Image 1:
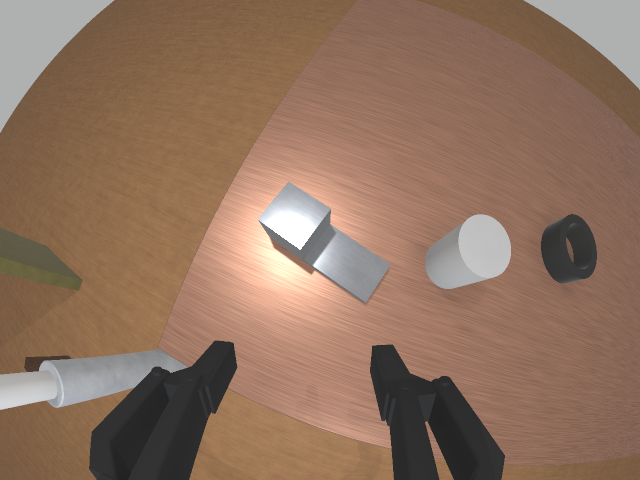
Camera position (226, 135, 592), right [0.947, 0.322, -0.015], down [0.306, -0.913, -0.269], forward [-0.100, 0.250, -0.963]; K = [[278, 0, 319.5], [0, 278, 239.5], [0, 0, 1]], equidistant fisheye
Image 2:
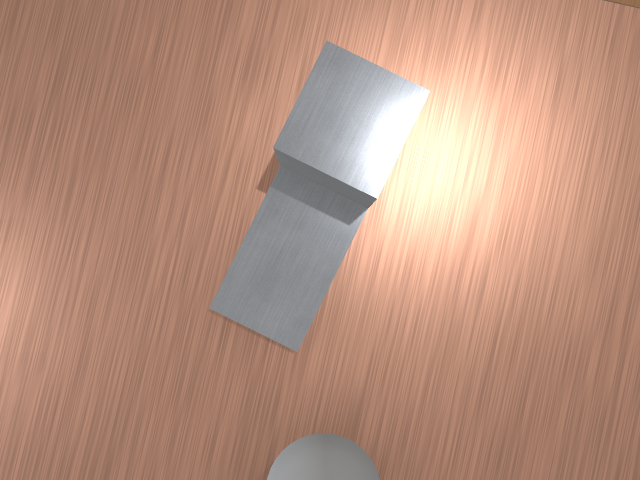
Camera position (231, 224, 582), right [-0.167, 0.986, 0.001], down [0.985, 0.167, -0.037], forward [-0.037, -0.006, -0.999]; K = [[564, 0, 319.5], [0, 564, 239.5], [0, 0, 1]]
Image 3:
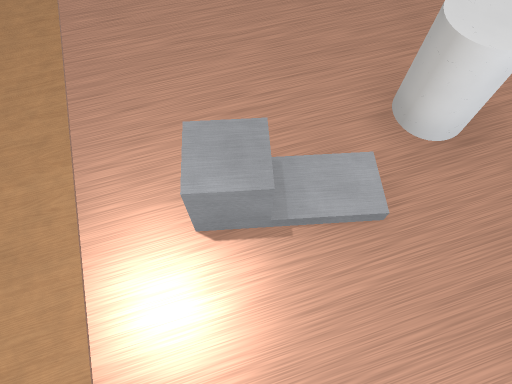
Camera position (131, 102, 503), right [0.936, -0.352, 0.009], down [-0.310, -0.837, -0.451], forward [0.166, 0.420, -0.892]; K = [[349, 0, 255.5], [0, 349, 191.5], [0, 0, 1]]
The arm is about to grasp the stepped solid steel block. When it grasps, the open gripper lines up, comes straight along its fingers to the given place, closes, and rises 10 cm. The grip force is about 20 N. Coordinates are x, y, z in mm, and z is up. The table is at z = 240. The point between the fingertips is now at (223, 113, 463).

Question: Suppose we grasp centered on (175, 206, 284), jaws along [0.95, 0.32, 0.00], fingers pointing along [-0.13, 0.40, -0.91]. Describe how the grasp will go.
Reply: It slips out as the fingers close.
